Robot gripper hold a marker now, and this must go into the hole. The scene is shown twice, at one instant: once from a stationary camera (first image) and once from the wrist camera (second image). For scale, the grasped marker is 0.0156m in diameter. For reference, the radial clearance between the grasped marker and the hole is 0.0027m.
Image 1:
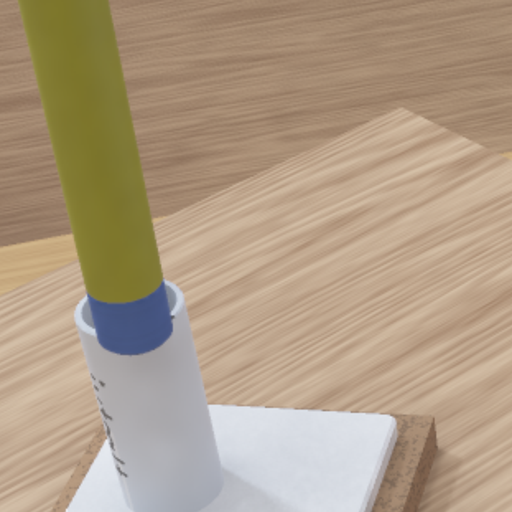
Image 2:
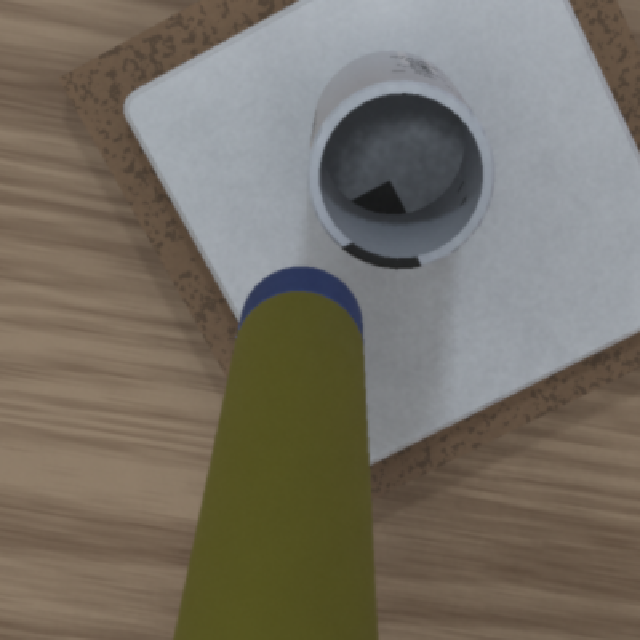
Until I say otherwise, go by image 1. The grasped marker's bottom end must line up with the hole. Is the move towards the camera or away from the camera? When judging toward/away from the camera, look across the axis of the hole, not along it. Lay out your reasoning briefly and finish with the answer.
Leading end at (136, 335), hole at (129, 305)
Gap along the axis ≈ 6.1 mm
Pushed straight in, it lands at (142, 359)
Its miss has a component of 55.8 px towards the camera
Scale that way ≈ 2.54 px/mm
Offset = 55.8 / 2.54 = 22.0 mm
Final answer: away
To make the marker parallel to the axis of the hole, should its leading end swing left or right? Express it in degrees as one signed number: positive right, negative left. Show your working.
Leading end at (136, 335)
50 mm back along its center line: (89, 120)
If it were straight, that would be at (82, 117)
The difference has a component of 6.5 px right
At about 5.41 px/mm, that's 6.5 / 5.41 = 1.2 mm
Its tail end leans asin(1.2 / 50) = 1° that way, so its leading end points left
Final answer: 1
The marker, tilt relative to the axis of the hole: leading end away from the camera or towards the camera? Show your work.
If it were straight, the marker would be seen about 57° from end-on
It's seen about 55° from end-on
Its tail end leans 57 - 55 = 2° towards the camera, so its leading end points away from the camera
Final answer: away
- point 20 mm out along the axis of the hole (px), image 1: (109, 226)
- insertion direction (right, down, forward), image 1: [0.06, 0.77, 0.64]
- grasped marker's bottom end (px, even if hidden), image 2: (301, 324)
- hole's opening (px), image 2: (401, 176)
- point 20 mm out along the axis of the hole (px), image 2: (407, 201)
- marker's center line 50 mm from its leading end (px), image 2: (291, 456)
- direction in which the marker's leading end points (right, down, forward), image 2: [0.00, -0.34, 0.94]
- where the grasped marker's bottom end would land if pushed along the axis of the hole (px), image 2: (302, 313)
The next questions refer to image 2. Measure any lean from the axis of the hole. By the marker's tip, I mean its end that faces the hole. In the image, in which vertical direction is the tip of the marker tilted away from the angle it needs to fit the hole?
Up
